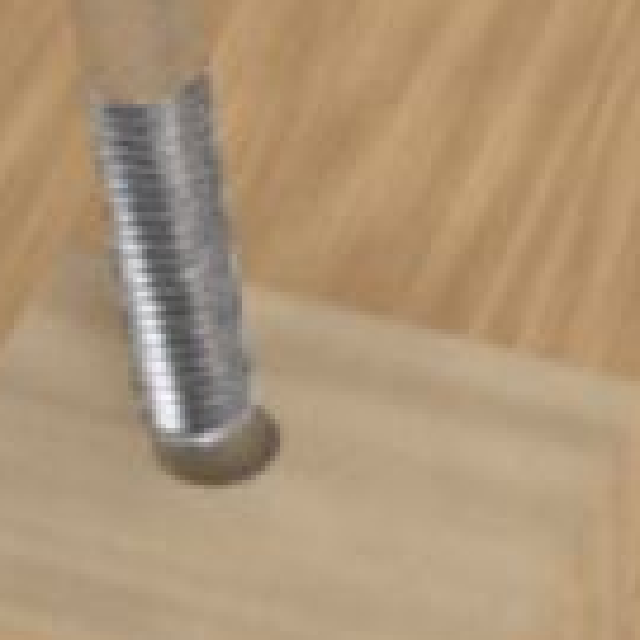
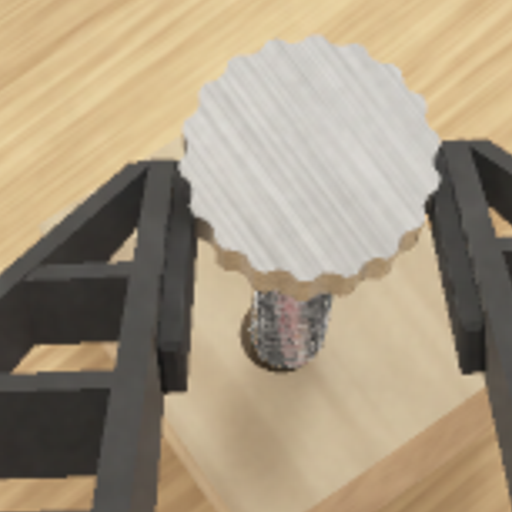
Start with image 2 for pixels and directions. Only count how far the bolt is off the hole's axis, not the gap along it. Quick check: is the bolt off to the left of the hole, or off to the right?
It's off to the right.
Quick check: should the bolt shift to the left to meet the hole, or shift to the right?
It should shift to the left.
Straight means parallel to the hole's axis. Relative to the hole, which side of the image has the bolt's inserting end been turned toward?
Left
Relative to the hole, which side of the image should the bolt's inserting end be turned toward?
Right
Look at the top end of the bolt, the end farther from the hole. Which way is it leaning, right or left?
Right
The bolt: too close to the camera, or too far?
Too close
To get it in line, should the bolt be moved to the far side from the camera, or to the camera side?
To the far side from the camera, 1 mm.
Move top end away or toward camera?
away
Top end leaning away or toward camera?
toward
